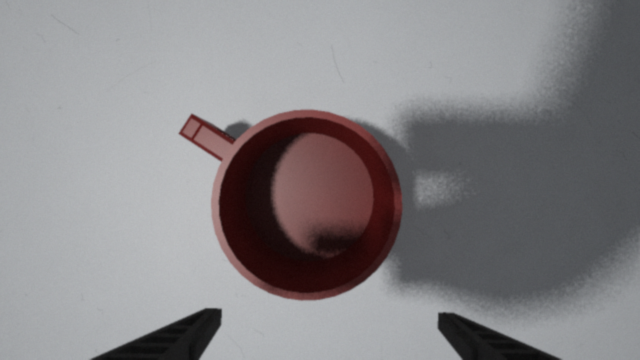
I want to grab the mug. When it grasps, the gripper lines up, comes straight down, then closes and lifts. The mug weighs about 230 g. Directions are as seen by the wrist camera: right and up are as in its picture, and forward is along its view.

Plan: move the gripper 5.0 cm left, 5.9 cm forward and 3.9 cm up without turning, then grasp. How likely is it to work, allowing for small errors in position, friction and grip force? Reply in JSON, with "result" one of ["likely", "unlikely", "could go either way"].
{"result": "could go either way"}

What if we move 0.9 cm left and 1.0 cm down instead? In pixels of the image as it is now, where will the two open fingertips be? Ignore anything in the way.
(195, 347) and (411, 351)

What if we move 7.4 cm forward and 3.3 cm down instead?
(255, 337) and (397, 340)

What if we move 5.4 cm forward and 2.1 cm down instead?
(248, 325) and (405, 328)

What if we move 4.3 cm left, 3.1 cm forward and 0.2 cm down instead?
(132, 298) and (310, 302)

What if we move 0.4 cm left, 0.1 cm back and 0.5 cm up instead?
(208, 300) and (425, 304)

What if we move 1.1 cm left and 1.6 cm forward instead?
(200, 302) and (395, 306)

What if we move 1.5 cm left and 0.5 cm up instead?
(176, 301) and (391, 305)
